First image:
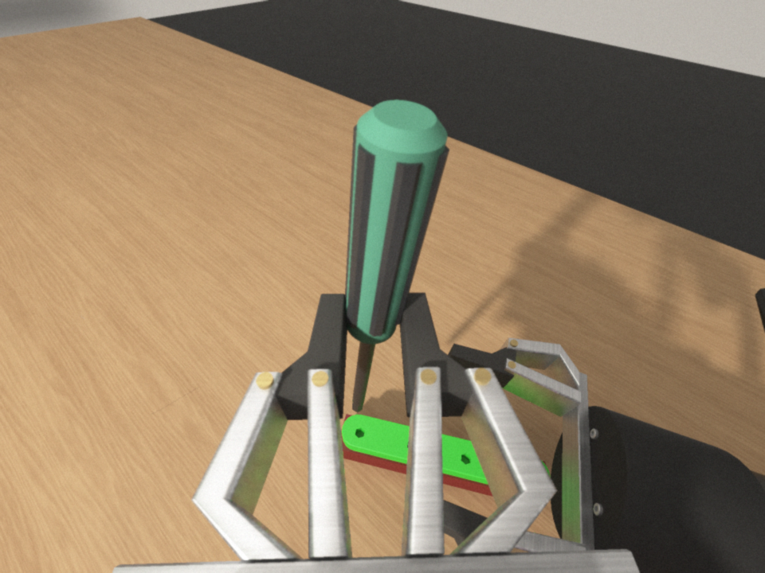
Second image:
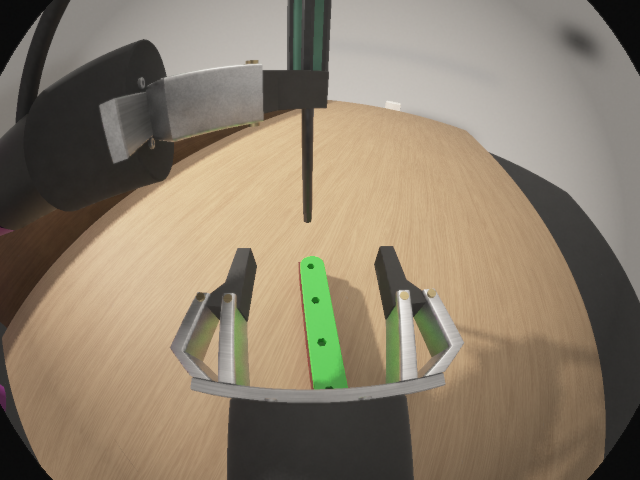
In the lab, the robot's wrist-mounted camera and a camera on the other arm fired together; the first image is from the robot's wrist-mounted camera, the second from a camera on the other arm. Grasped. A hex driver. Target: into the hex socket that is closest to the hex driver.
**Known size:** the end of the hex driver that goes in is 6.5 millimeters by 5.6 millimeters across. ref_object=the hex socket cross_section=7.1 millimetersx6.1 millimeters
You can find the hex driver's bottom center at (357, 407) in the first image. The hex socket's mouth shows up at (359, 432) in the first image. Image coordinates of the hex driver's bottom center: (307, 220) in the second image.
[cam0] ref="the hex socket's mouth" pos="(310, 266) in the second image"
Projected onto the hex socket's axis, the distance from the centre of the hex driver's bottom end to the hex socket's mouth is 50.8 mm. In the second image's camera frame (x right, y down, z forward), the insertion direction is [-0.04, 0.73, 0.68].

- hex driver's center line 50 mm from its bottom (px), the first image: (363, 367)
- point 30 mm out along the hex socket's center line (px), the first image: (359, 415)
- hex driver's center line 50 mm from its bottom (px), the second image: (307, 158)
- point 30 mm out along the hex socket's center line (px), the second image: (311, 241)
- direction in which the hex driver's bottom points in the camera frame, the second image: [-0.03, 0.67, 0.74]
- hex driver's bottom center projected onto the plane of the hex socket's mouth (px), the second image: (307, 266)
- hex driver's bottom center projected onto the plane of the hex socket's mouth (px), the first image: (358, 437)
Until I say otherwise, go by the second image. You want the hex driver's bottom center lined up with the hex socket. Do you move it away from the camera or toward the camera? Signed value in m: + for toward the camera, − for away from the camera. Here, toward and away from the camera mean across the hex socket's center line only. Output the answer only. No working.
0.000
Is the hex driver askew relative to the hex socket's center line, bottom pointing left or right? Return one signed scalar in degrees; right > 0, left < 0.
0.8
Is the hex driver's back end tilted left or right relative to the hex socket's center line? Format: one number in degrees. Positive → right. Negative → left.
-0.8
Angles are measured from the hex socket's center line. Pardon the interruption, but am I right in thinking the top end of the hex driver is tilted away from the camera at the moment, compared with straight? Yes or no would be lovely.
No
